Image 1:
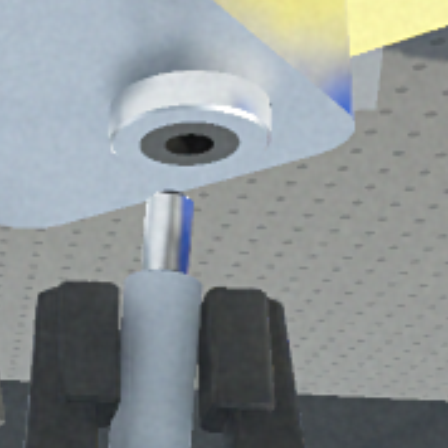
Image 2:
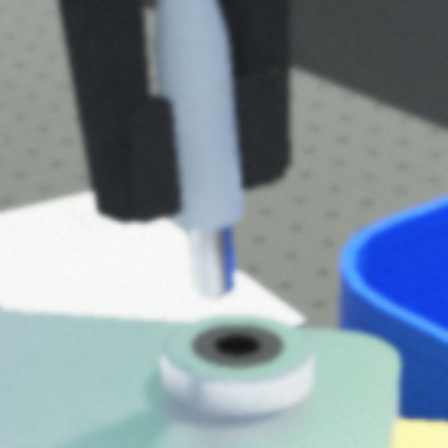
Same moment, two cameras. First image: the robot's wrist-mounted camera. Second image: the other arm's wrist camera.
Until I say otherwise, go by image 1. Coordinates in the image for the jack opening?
(189, 144)
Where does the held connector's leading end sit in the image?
(171, 197)
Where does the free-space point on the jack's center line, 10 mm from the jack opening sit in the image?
(190, 221)
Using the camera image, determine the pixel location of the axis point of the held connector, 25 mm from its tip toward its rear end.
(153, 403)
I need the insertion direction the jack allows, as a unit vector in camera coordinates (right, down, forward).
[0.04, -0.94, 0.33]
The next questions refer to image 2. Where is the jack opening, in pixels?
(237, 345)
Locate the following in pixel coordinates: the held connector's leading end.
(215, 293)
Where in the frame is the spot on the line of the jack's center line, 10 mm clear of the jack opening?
(238, 274)
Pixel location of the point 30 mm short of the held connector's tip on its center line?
(192, 68)
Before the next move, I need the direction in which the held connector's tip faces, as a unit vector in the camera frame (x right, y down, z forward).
[0.12, 0.84, 0.53]
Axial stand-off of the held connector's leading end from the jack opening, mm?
7.7 mm
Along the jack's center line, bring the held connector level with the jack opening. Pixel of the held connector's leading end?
(214, 347)
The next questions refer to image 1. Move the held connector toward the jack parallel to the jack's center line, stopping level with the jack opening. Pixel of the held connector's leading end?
(170, 138)
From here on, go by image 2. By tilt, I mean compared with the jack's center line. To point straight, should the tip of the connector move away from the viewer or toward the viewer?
toward
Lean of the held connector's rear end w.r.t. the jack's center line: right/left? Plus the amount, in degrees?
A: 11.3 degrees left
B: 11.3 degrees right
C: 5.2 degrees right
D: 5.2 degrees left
D
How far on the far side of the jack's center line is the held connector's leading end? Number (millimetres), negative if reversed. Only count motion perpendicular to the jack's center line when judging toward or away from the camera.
-0.5
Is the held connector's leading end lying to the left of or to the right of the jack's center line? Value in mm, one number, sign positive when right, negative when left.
-2.9
